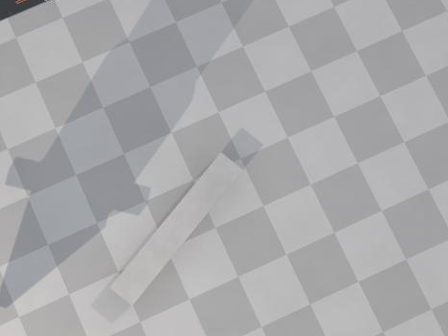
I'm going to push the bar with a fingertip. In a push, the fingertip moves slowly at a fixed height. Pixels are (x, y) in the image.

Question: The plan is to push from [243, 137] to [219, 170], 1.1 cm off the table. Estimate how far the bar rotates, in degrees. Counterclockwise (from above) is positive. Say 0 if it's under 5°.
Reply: 0
